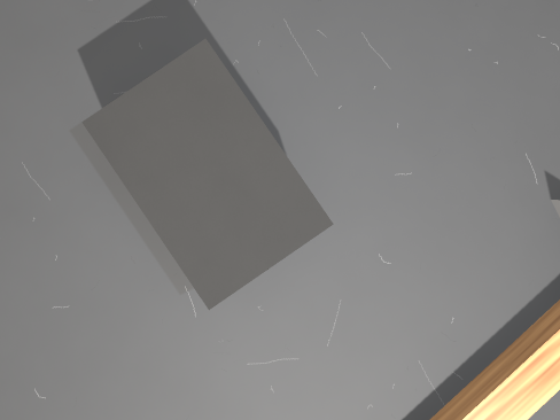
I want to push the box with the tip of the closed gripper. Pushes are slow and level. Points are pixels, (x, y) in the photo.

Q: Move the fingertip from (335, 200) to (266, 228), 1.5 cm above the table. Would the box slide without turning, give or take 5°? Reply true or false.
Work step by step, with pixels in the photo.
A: In the photo, it goes mostly left.
The center of mass is at (208, 173).
The push's line passes below the center of mass.
Pushing left, below the center of mass, turns it clockwise.
Answer: false
